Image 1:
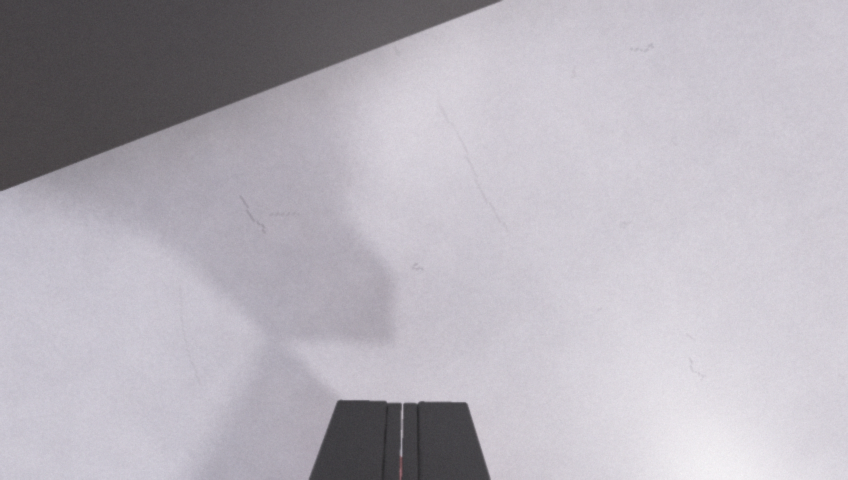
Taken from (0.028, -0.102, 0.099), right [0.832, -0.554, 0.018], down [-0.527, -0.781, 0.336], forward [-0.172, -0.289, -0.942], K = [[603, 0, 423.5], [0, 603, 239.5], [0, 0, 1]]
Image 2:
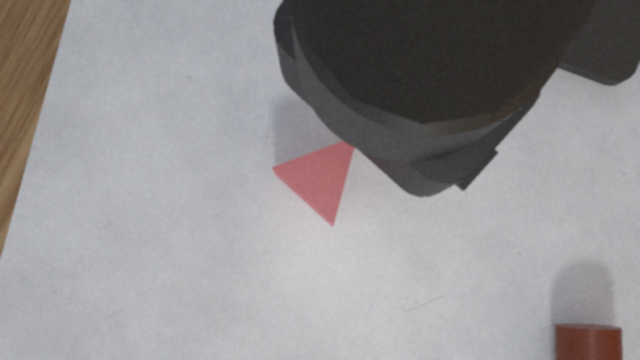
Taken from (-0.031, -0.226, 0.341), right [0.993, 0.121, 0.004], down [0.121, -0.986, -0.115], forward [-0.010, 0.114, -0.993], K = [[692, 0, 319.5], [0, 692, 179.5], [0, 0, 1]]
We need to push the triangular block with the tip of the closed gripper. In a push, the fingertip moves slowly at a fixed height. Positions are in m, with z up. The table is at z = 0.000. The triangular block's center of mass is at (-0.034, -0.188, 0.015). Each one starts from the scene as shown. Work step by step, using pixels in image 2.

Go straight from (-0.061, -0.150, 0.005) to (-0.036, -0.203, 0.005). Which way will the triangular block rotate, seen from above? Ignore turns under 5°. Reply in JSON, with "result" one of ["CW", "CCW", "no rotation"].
Center of mass: (320, 179)
Path: (276, 99) to (313, 211)
Looking along the push, its line passes 0.008 m right of the center of mass.
Pushing on the right turns it counterclockwise.
Answer: {"result": "CCW"}

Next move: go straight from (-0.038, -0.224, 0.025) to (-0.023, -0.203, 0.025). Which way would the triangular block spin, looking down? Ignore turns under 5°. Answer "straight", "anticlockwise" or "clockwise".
Center of mass: (320, 179)
Path: (302, 254) to (342, 210)
Looking along the push, its line passes 0.018 m right of the center of mass.
Pushing on the right turns it counterclockwise.
Answer: anticlockwise
